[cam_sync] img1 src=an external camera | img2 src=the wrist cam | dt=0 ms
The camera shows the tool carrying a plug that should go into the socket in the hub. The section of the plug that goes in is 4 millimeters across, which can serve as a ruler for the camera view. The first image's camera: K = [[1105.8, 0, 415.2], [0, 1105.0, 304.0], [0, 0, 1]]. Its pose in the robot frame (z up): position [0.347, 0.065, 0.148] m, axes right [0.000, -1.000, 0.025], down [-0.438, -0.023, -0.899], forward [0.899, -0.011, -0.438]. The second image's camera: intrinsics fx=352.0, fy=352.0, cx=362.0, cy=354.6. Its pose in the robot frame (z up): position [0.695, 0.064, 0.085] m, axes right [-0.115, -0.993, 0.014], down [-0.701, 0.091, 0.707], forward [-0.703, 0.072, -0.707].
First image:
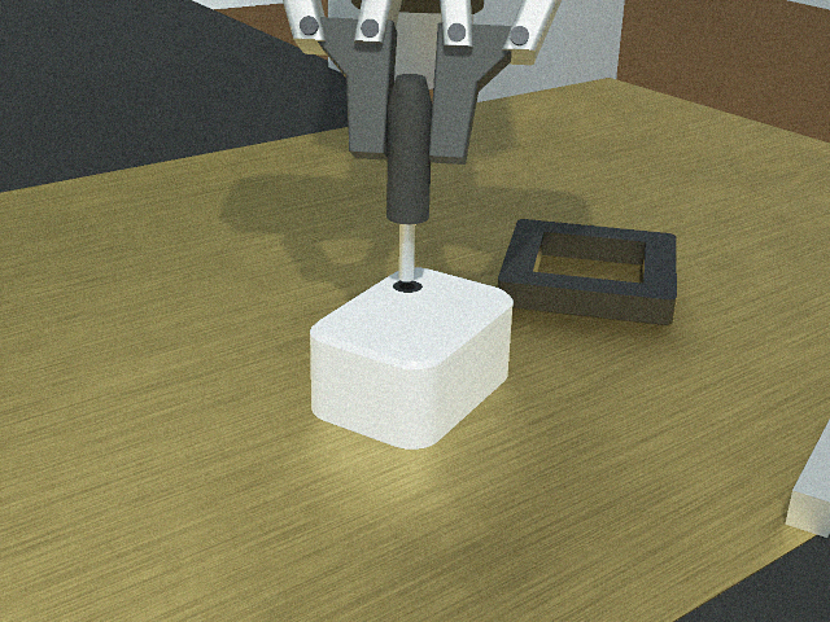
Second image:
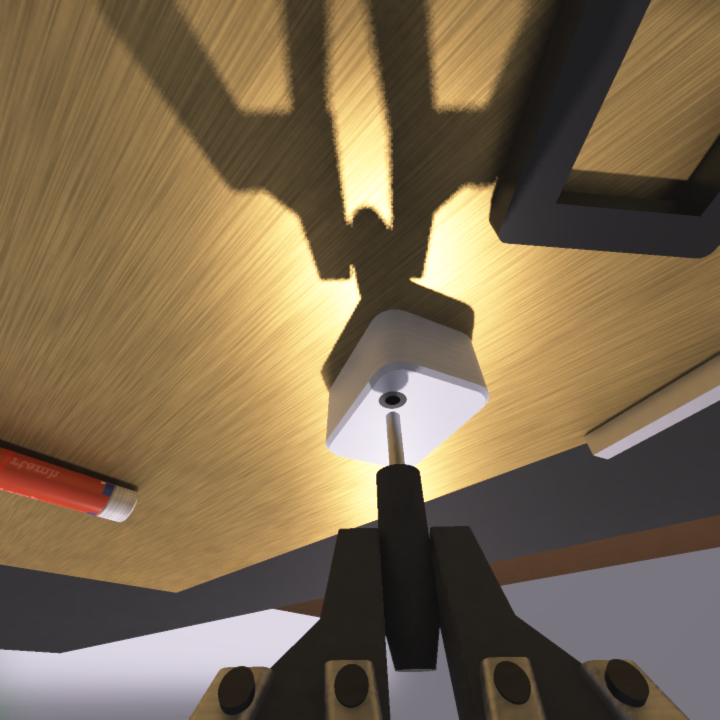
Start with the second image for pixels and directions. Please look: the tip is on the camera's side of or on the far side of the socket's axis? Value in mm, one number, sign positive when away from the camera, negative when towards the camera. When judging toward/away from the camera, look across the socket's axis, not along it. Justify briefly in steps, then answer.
The second image: tip at (392, 414), socket at (392, 400)
The first image: tip at (406, 280), socket at (407, 286)
Let g be the gap along the axis, d the offset away from the second image's camera, and s the offset to the right in the second image
s ≈ -0.4 mm
In the second image it looks 4.0 mm out along the axis: 0.79 g + 0.61 d = 4.0
In the first image it looks 1.6 mm out along the axis: 0.91 g - 0.42 d = 1.6
Solving: g = 3.0 mm, d = 2.7 mm
Final answer: 2.7
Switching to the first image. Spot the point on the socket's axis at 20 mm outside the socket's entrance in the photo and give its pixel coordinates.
(409, 216)
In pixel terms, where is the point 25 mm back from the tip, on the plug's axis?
(408, 190)
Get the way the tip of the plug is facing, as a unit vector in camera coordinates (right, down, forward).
[-0.03, 0.90, 0.44]
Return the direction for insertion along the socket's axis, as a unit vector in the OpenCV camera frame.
[-0.03, 0.90, 0.44]
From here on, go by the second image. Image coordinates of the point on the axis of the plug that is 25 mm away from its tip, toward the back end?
(400, 503)
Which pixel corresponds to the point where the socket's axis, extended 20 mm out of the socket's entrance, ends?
(398, 465)
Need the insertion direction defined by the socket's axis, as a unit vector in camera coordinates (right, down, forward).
[-0.01, -0.71, 0.71]
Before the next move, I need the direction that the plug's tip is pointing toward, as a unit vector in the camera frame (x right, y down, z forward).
[-0.01, -0.71, 0.71]
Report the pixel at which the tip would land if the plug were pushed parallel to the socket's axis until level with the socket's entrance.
(391, 405)
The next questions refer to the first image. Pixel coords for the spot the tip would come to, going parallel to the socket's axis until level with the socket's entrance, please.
(405, 290)
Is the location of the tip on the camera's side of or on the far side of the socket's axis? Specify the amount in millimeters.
2.6 mm to the camera's side
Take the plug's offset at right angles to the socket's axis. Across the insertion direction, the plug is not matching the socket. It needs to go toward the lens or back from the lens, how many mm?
Back from the lens, 2.6 mm.
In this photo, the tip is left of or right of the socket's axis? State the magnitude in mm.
0.4 mm left
